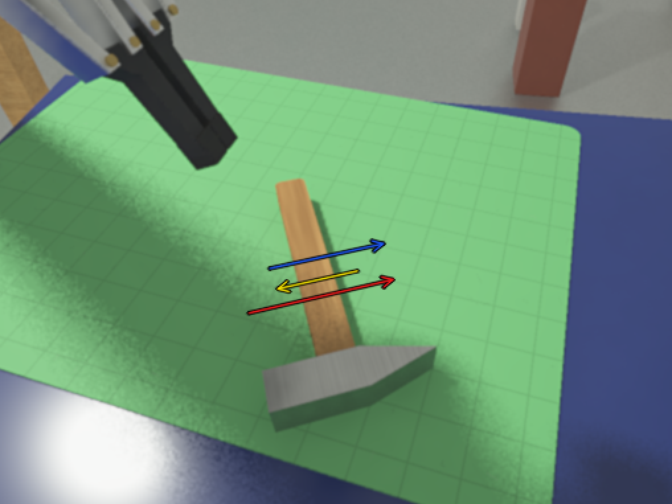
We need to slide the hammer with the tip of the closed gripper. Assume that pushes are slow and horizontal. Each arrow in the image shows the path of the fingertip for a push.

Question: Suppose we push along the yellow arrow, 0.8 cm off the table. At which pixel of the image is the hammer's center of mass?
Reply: (334, 369)

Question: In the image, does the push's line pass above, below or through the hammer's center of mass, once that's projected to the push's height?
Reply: Above it

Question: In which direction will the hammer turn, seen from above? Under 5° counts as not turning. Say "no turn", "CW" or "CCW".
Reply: CCW
